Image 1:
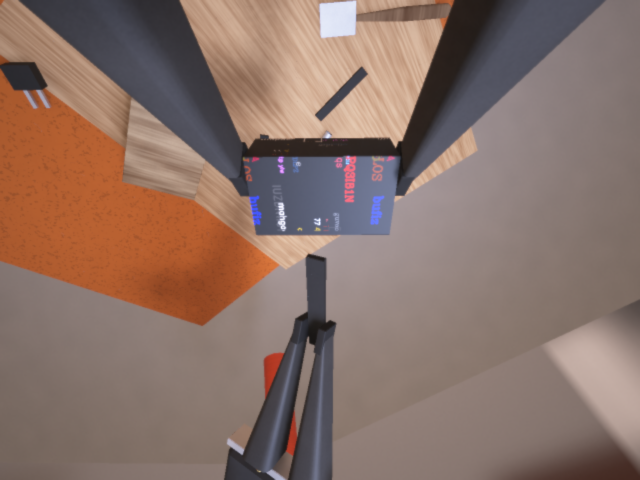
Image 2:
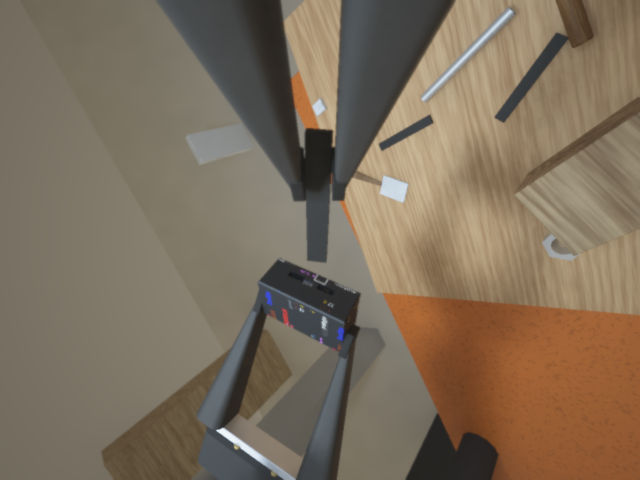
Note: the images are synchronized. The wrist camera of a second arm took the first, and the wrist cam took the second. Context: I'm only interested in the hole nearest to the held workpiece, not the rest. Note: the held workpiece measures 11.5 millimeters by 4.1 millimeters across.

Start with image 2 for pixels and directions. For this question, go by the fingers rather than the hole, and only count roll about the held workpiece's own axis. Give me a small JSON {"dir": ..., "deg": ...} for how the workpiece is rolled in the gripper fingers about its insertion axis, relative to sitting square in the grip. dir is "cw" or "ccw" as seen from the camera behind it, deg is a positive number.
{"dir": "cw", "deg": 8}
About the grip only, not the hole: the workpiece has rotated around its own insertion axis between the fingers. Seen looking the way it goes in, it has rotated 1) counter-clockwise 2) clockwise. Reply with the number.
2
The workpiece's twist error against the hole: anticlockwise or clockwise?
The twist error is anticlockwise.
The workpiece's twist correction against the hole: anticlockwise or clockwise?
The twist correction is clockwise.
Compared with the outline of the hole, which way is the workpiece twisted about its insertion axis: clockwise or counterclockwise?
It's twisted counterclockwise.
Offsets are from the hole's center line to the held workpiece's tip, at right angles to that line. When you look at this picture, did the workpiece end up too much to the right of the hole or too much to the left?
left
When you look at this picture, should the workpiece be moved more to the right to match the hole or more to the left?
right
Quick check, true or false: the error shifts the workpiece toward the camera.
False
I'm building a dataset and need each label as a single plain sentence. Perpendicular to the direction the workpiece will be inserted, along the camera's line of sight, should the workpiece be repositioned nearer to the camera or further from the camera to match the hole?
It should be repositioned nearer to the camera.
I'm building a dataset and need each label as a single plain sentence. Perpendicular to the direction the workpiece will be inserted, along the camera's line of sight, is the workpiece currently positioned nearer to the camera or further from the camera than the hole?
It is positioned further from the camera.
